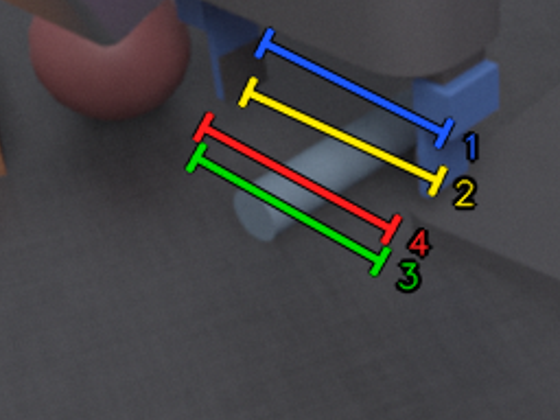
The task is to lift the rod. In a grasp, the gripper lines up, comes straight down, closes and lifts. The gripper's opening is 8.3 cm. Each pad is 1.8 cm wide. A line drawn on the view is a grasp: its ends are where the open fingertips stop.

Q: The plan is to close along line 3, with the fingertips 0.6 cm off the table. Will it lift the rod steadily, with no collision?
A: Yes
